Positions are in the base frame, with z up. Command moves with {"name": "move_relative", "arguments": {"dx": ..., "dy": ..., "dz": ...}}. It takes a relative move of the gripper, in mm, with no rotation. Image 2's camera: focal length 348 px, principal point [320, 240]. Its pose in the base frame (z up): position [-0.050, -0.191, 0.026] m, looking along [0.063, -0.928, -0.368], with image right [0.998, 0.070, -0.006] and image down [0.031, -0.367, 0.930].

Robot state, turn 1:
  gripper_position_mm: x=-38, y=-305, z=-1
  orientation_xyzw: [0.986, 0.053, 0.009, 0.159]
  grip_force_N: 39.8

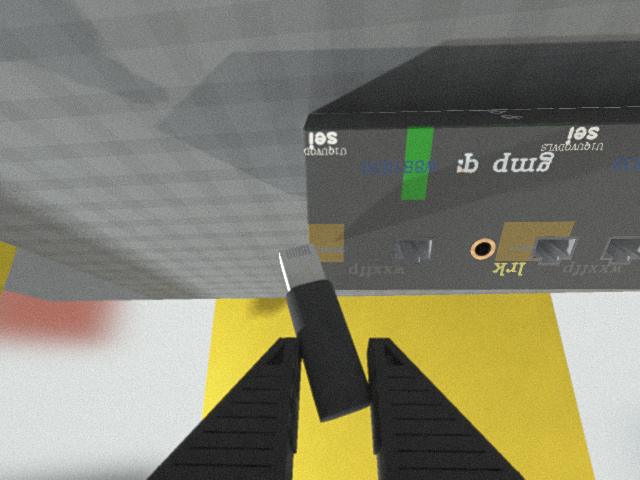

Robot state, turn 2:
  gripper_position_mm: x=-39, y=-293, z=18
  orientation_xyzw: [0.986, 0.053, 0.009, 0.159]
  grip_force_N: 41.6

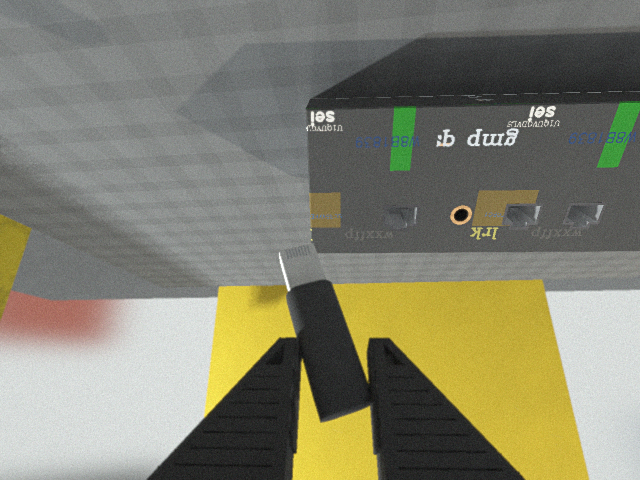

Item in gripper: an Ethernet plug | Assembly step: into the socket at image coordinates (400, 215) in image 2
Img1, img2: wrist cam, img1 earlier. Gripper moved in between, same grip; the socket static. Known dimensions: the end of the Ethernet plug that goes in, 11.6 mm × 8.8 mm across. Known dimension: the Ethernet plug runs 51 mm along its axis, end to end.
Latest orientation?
[0.986, 0.053, 0.009, 0.159]

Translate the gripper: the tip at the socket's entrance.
{"name": "move_relative", "arguments": {"dx": 41, "dy": -14, "dz": -22}}

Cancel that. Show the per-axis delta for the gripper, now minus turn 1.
x=-1, y=12, z=19
